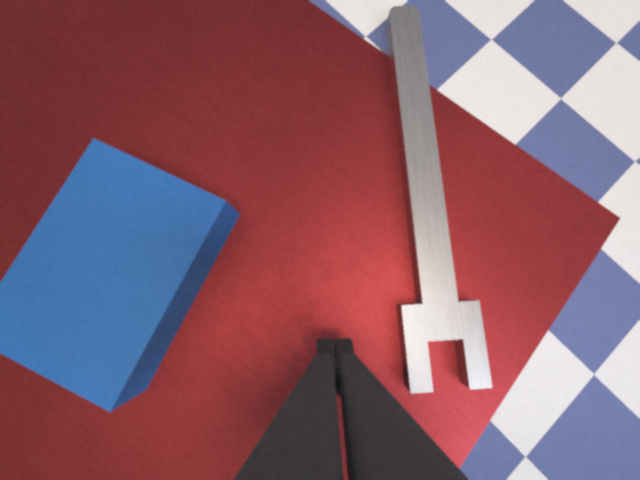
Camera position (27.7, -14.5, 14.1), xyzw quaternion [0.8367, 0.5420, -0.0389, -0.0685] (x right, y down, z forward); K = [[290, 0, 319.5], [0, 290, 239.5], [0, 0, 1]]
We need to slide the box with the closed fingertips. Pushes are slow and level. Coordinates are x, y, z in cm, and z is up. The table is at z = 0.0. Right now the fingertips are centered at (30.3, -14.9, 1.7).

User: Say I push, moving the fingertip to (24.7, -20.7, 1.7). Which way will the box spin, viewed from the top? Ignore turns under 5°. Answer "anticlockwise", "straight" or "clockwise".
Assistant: straight

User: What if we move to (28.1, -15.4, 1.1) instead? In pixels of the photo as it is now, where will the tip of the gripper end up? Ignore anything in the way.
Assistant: (303, 304)

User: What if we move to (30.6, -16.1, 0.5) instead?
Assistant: (311, 361)
